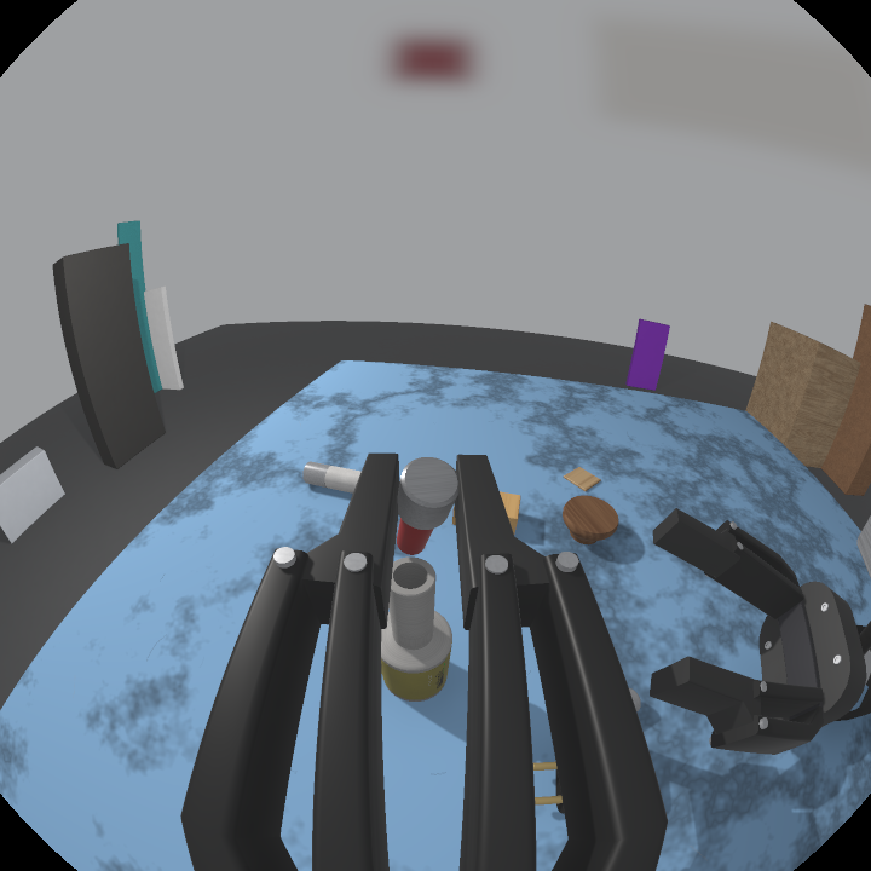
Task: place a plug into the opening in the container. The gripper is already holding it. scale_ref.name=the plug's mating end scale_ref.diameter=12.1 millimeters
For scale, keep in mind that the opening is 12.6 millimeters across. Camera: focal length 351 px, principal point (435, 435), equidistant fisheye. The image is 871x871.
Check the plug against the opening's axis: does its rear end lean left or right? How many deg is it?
Right, 8 degrees
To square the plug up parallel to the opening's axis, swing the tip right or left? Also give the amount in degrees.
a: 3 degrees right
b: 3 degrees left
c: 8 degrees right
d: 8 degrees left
c
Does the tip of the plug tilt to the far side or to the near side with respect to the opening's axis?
Far side
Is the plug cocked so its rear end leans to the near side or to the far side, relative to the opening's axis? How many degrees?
Near side, 21 degrees
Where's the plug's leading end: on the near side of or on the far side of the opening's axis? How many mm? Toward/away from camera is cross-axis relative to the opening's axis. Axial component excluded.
Far side, 13.7 mm
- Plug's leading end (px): (411, 541)
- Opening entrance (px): (410, 575)
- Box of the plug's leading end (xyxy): [396, 528, 425, 555]
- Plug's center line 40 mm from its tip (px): (428, 487)
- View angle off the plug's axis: 24 degrees
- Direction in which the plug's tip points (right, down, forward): [-0.18, 0.64, 0.75]
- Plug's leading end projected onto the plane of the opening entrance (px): (411, 547)
